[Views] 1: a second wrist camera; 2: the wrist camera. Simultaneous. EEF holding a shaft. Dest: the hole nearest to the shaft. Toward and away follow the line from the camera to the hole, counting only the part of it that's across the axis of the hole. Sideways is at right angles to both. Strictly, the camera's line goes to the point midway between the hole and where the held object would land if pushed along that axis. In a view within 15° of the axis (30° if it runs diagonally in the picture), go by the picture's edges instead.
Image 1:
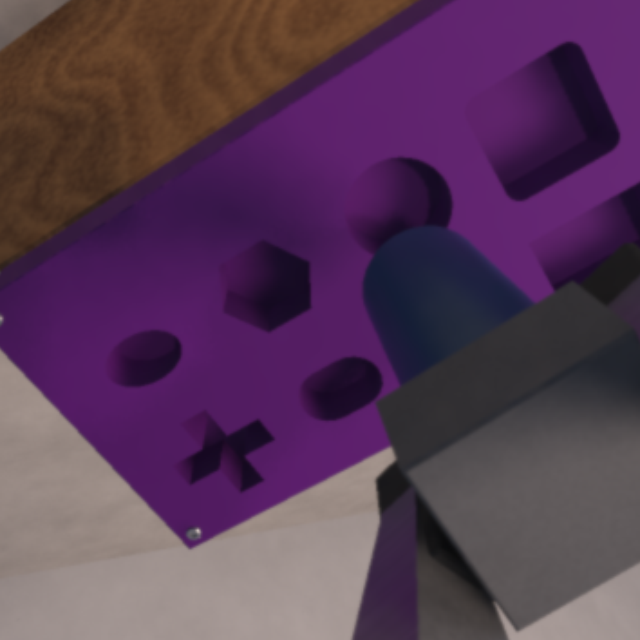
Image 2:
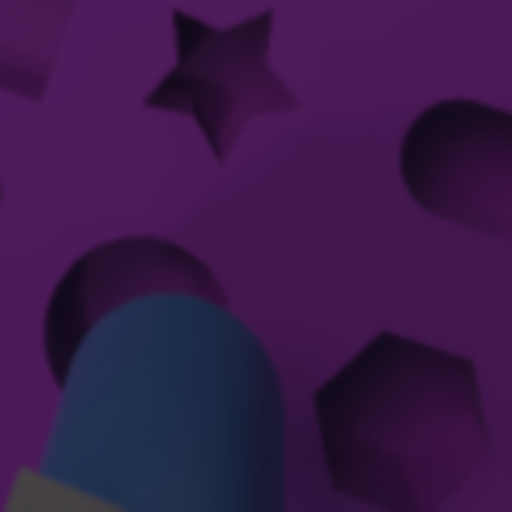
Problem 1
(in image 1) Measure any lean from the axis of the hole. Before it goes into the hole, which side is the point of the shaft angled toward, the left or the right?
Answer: It's angled toward the left.

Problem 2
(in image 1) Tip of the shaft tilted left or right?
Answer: Left

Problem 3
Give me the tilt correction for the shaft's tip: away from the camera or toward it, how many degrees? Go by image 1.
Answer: Toward the camera, 2.7°

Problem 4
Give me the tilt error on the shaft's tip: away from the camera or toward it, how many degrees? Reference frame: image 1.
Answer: Away from the camera, 2.7°

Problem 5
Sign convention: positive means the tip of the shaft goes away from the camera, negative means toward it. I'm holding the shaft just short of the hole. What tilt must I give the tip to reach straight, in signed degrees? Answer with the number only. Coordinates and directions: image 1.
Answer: -2.7

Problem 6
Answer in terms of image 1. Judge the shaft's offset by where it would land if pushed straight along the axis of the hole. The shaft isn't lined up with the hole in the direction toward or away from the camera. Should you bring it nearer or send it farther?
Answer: Nearer

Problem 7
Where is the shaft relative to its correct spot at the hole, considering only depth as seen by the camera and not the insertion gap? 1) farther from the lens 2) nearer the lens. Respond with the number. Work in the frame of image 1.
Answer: 1
